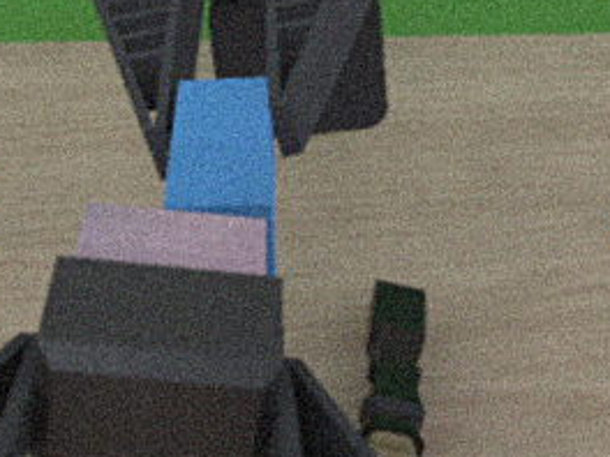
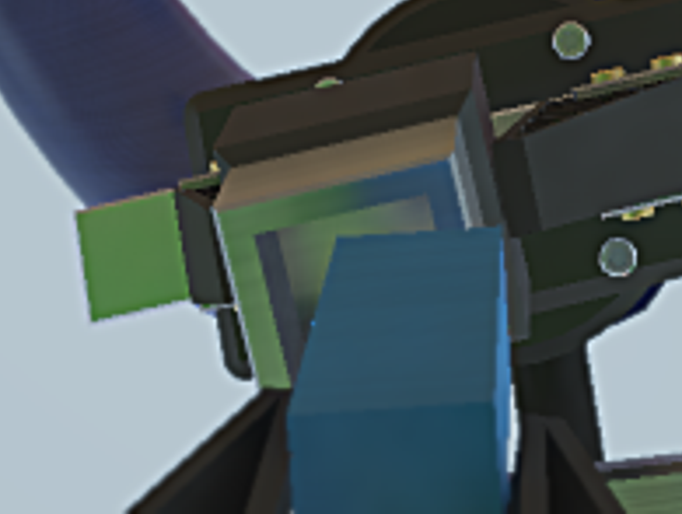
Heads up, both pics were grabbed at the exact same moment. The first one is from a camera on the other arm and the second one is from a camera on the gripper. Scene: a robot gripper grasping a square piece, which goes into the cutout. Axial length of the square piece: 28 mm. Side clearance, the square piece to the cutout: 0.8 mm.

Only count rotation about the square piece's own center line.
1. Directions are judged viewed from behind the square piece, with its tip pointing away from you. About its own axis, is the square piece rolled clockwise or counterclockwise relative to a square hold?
counterclockwise
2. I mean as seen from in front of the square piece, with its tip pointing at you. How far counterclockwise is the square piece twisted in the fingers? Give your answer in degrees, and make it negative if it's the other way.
-11
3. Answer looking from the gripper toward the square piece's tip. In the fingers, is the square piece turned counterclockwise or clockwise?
counterclockwise
